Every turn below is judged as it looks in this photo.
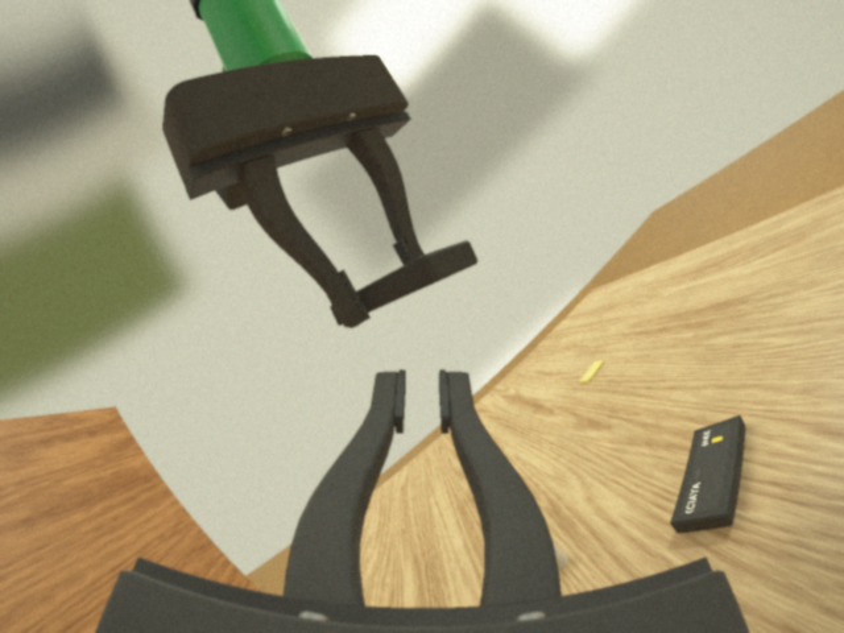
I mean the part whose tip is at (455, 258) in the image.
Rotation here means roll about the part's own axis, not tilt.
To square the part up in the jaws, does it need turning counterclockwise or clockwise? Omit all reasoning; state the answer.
Counterclockwise
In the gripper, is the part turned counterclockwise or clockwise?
Clockwise
